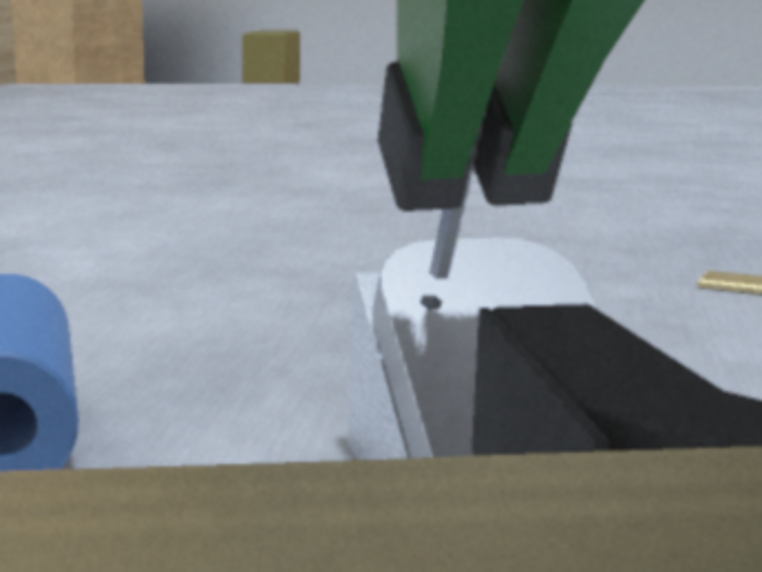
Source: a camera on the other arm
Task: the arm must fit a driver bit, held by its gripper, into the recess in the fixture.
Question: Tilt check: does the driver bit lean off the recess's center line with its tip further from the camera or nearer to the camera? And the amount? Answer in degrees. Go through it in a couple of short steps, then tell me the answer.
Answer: If it were straight, the driver bit would be seen about 49° from end-on
It's seen about 48° from end-on
Its back end leans 49 - 48 = 1° nearer to the camera, so its tip points further from the camera
Final answer: 1 deg further

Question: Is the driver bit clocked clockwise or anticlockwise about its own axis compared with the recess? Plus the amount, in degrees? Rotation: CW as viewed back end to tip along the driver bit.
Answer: Can't tell exactly from this view: probably between 33 deg clockwise and 2 deg anticlockwise. A closer look or another angle would help.

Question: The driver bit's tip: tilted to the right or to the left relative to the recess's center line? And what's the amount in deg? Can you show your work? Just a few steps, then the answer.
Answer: Tip at (439, 273)
10 mm back along its center line: (449, 229)
If it were straight, that would be at (451, 228)
The difference has a component of 2.2 px to the left
At about 6.19 px/mm, that's 2.2 / 6.19 = 0.4 mm
Its back end leans asin(0.4 / 10) = 2° that way, so its tip points to the right
Final answer: 2 deg right

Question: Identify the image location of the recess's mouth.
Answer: (431, 302)

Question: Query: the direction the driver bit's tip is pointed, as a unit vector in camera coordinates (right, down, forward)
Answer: [0.01, 0.65, 0.76]

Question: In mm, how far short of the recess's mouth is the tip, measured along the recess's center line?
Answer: 6.9 mm

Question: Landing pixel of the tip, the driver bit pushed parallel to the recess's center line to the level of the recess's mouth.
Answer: (431, 302)

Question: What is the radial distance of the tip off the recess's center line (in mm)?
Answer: 0.2
